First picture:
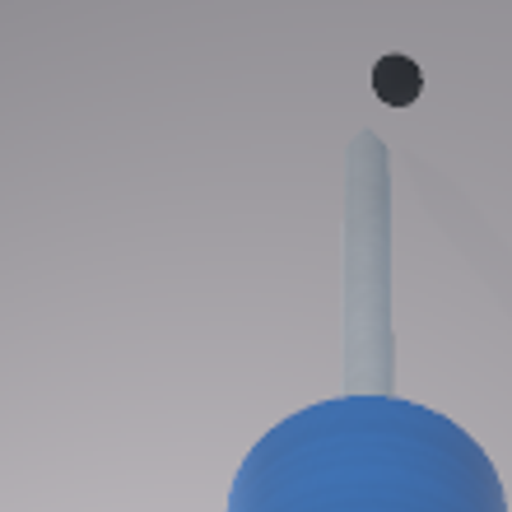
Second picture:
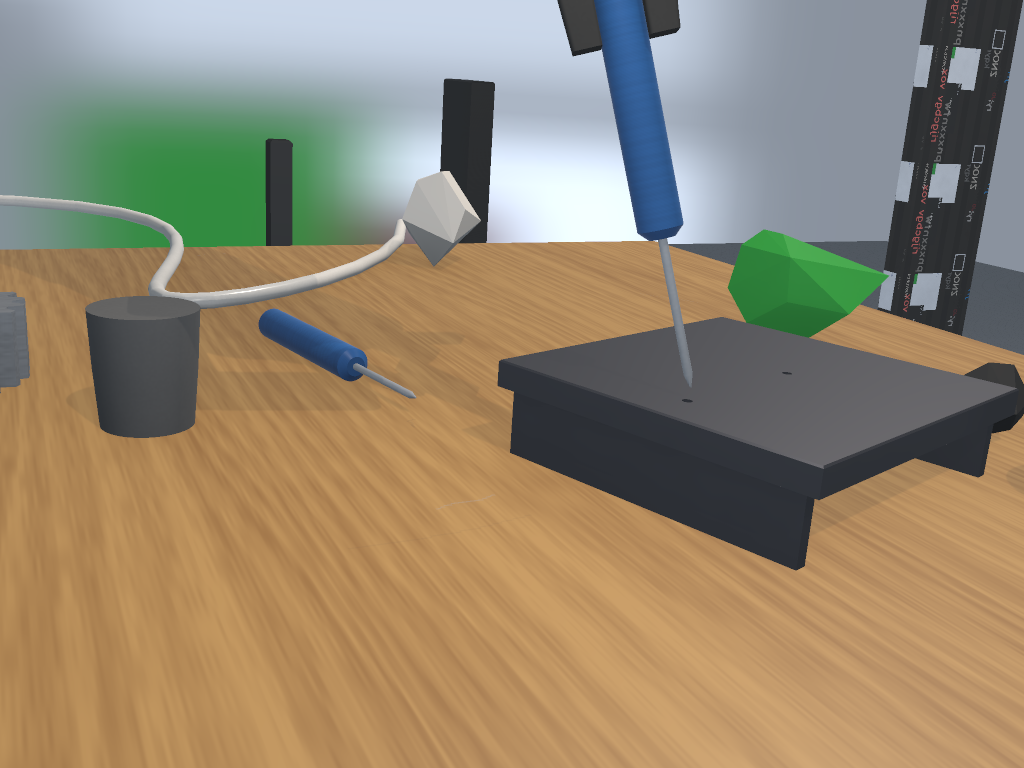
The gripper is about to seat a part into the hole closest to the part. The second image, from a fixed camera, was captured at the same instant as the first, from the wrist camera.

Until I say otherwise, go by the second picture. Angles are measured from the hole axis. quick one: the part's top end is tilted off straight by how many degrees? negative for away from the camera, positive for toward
-3°

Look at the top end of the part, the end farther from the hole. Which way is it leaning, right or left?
Left

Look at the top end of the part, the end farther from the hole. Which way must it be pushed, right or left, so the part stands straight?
Right

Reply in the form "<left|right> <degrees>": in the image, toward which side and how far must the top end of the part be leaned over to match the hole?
right 16

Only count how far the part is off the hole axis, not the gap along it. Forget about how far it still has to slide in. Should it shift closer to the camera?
Yes

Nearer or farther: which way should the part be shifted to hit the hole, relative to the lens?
Nearer
